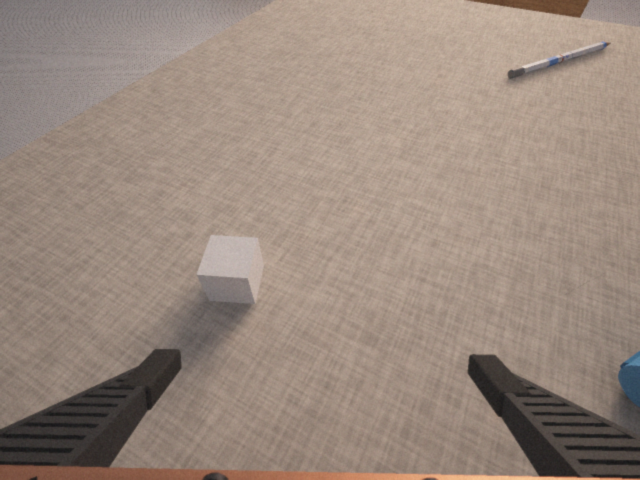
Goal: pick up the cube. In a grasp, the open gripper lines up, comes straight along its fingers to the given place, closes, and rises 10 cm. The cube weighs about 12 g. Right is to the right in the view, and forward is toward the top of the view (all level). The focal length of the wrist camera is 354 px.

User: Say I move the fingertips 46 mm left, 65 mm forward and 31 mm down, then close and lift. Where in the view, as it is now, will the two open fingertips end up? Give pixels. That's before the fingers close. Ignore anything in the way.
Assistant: (141, 254) and (321, 256)

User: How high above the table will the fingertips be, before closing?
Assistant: 17 mm

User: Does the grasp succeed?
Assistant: Yes
